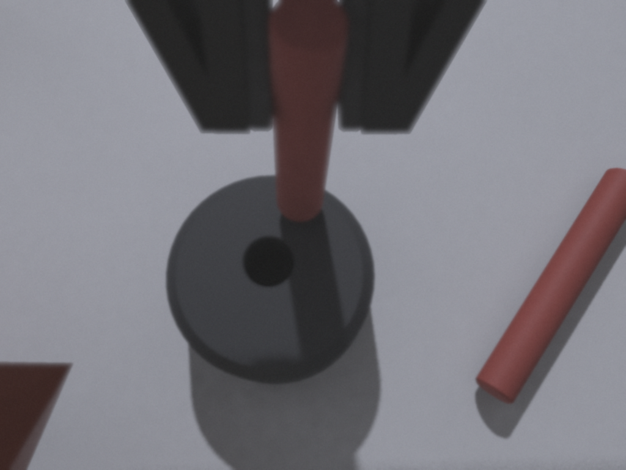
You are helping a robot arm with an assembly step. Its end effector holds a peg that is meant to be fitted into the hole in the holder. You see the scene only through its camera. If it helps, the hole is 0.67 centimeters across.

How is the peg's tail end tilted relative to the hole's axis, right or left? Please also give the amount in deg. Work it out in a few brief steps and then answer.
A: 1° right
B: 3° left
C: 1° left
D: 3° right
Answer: Lower end at (299, 200)
30 mm back along its center line: (305, 83)
If it were straight, that would be at (289, 103)
The difference has a component of 15.9 px right
At about 11.15 px/mm, that's 15.9 / 11.15 = 1.4 mm
Its tail end leans asin(1.4 / 30) = 3° that way, so its lower end points left
Final answer: D
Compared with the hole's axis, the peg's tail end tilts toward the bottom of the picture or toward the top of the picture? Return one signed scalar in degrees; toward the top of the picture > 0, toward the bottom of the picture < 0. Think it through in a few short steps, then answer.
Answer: Lower end at (299, 200)
30 mm back along its center line: (305, 83)
If it were straight, that would be at (289, 103)
The difference has a component of 21.2 px toward the top of the picture
At about 10.28 px/mm, that's 21.2 / 10.28 = 2.1 mm
Its tail end leans asin(2.1 / 30) = 4° that way, so its lower end points toward the bottom of the picture
Final answer: 4
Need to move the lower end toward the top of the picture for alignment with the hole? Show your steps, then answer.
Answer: Lower end at (299, 200), hole at (268, 261)
Gap along the axis ≈ 2.1 mm
Pushed straight in, it lands at (300, 204)
Its miss has a component of 57.0 px toward the top of the picture
Scale that way ≈ 7.27 px/mm
Offset = 57.0 / 7.27 = 7.8 mm
Final answer: No
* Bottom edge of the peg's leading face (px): (299, 222)
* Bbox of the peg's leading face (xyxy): [276, 178, 323, 222]
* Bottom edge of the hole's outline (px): (268, 286)
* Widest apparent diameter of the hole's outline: 50 px
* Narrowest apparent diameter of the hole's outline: 49 px
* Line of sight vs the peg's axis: 21°
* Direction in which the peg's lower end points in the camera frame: [-0.03, 0.31, 0.95]
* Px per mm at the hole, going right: 7.5
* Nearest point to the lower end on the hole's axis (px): (267, 258)
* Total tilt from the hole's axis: 5°
